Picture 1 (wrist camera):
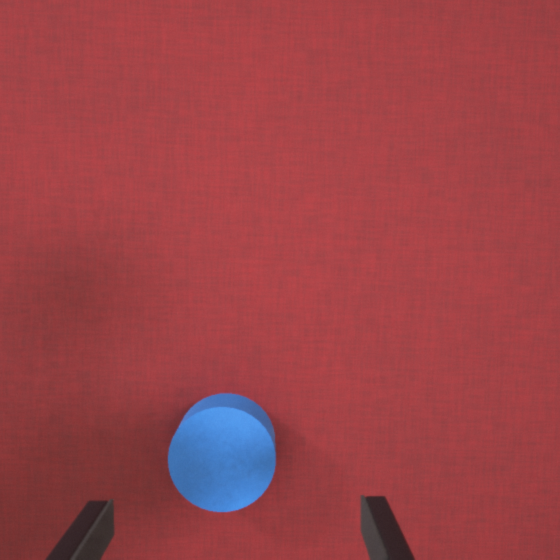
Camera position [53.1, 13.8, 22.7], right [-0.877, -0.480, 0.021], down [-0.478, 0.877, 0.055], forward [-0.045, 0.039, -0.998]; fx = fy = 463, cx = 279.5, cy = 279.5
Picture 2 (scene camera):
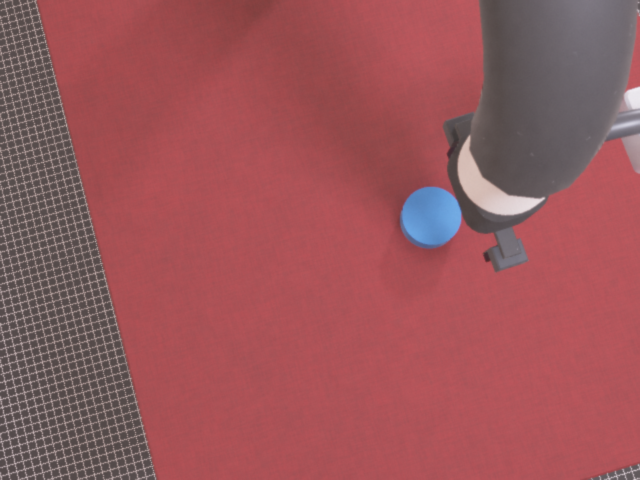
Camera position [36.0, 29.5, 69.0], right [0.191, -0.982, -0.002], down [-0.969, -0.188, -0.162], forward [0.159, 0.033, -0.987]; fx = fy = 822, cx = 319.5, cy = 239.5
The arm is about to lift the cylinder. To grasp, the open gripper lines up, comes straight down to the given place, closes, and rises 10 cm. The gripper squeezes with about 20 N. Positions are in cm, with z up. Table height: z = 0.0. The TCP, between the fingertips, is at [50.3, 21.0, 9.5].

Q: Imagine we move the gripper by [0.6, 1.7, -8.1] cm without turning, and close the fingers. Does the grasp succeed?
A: Yes

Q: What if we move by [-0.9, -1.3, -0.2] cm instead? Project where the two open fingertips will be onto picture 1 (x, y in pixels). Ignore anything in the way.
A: [165, 489] and [408, 486]

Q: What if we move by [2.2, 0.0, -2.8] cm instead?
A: [85, 442] and [290, 439]

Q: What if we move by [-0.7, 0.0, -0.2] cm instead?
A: [136, 523] and [378, 519]
